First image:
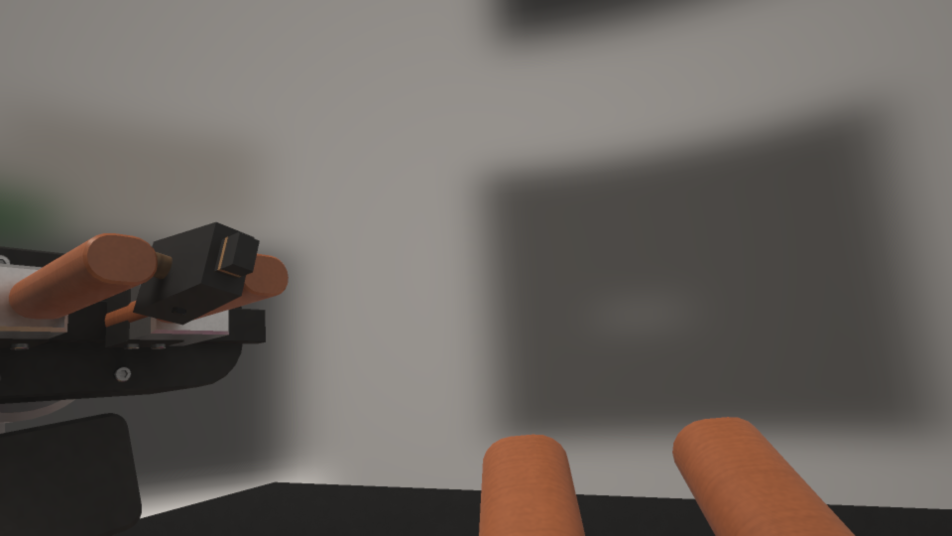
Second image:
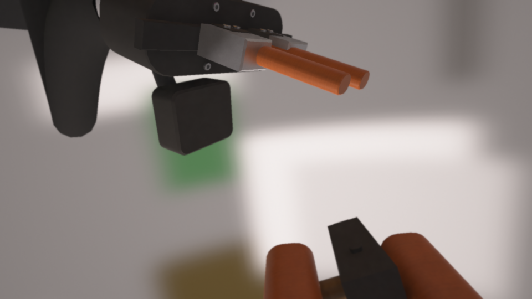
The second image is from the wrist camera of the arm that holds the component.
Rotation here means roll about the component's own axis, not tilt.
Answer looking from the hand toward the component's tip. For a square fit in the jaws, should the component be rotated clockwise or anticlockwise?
clockwise
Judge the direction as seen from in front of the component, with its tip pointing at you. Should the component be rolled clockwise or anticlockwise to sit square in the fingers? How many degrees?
12.9° anticlockwise
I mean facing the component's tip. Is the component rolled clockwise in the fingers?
yes
